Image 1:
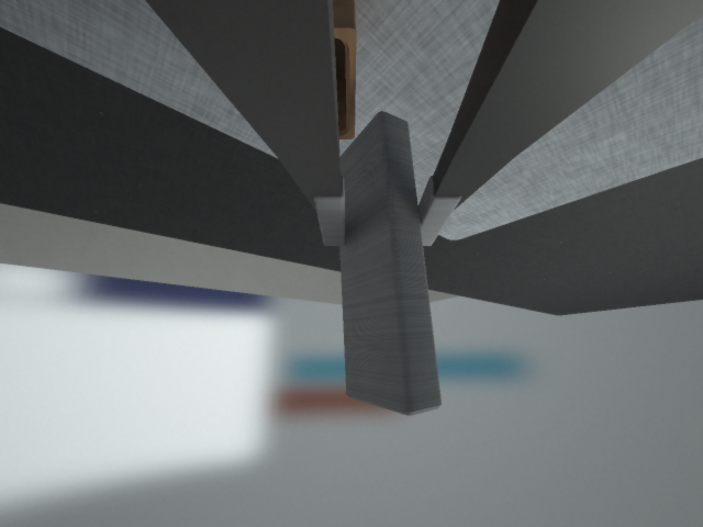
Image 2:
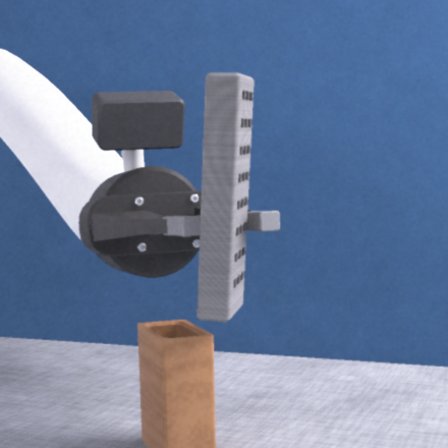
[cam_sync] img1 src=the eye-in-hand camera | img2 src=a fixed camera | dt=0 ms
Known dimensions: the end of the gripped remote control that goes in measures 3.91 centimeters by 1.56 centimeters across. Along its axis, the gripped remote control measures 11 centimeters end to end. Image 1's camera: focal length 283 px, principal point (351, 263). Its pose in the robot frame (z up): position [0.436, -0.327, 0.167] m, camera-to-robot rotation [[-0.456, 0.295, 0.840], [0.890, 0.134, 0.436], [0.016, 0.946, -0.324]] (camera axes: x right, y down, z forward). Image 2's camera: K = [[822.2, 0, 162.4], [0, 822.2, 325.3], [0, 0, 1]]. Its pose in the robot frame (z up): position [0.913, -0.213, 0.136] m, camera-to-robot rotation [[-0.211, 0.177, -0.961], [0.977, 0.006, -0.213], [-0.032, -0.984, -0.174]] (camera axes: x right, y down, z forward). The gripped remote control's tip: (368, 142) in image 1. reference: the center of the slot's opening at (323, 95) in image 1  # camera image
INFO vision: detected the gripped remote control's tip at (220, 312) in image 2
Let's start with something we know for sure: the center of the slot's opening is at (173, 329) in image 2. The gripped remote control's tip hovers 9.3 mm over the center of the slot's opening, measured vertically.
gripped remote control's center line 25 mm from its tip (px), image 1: (372, 191)
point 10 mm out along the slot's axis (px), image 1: (323, 113)
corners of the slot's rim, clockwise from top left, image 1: (291, 41), (344, 40), (346, 133), (308, 133)
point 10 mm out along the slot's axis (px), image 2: (173, 309)
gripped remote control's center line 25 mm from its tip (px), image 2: (222, 261)
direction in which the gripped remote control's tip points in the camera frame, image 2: [-0.03, 0.97, 0.24]
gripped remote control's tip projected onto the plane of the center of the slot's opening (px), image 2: (221, 331)
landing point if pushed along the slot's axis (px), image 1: (367, 126)
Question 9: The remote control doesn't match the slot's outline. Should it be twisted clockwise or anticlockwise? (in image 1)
anticlockwise
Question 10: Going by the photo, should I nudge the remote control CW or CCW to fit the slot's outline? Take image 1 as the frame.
Nudge it 30° CCW.
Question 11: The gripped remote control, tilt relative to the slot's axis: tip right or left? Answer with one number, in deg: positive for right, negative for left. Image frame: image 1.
-2
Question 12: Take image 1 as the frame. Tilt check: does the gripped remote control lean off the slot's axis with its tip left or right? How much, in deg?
2° left
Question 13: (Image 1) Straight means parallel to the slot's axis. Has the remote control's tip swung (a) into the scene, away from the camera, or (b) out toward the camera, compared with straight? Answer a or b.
b
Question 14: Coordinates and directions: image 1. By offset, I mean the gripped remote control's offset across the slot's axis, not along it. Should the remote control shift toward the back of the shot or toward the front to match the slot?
Toward the front
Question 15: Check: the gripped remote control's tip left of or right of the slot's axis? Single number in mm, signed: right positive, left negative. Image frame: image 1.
+19.2
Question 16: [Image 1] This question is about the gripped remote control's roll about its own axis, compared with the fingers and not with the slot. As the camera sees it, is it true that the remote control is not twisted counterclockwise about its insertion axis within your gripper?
Yes
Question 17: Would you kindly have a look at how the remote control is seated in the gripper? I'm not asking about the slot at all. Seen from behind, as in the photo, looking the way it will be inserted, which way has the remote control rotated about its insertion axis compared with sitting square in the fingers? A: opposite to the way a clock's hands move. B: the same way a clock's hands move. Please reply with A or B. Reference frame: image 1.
B
